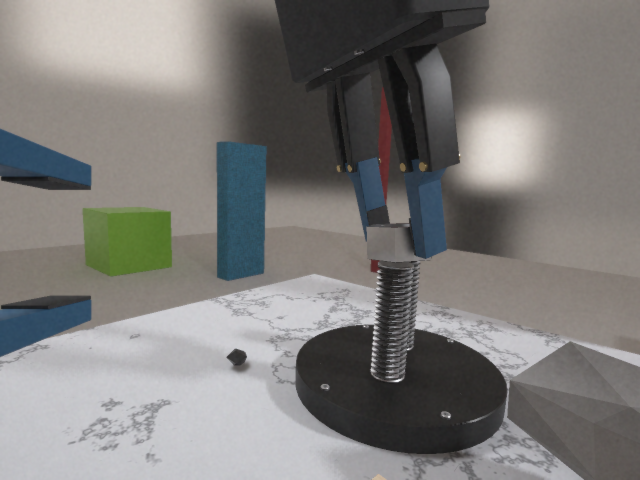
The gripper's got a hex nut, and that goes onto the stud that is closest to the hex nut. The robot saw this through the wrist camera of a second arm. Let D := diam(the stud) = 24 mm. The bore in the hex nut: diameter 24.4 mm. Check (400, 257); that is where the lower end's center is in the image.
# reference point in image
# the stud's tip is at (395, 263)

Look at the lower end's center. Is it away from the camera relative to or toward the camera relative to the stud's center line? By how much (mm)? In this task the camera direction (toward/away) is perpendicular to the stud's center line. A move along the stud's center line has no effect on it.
Unclear from this view: probably between 10.0 mm toward and 4.0 mm away. A closer look or another angle would help.
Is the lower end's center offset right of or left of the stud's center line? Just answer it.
Right
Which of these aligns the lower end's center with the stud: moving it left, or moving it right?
Left
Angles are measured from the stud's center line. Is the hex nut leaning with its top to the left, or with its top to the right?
Top to the left
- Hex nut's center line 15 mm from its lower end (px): (400, 233)
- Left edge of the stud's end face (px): (379, 261)
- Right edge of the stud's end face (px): (412, 264)
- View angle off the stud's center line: 78°
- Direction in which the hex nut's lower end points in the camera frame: [0.03, 0.99, 0.11]
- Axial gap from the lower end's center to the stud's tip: 5.1 mm
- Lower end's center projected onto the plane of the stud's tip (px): (400, 264)
